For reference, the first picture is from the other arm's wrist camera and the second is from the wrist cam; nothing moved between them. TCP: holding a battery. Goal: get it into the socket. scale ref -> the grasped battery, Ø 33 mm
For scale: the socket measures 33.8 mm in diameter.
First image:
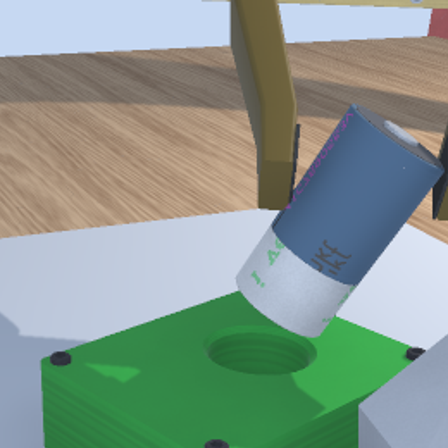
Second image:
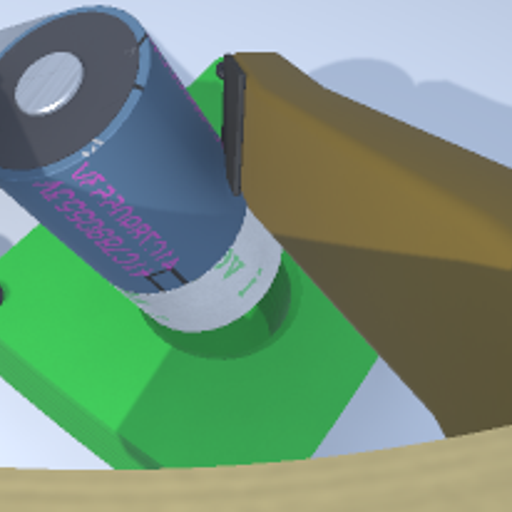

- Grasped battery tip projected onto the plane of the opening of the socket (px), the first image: (273, 347)
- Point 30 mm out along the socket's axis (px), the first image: (268, 261)
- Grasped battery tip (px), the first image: (278, 305)
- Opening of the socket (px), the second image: (218, 283)
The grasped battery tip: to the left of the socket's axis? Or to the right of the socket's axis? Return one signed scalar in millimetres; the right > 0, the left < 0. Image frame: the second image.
-3.9
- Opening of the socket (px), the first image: (259, 348)
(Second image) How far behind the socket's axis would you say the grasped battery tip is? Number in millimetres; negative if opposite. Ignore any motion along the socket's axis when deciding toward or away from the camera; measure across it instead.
-3.1
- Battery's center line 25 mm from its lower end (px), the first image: (324, 240)
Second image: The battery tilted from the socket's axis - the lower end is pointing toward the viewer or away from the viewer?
Away
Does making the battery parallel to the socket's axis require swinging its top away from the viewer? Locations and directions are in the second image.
Yes
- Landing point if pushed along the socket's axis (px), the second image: (199, 291)
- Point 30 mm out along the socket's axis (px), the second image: (236, 209)
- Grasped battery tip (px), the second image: (206, 258)
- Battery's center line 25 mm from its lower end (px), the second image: (153, 201)
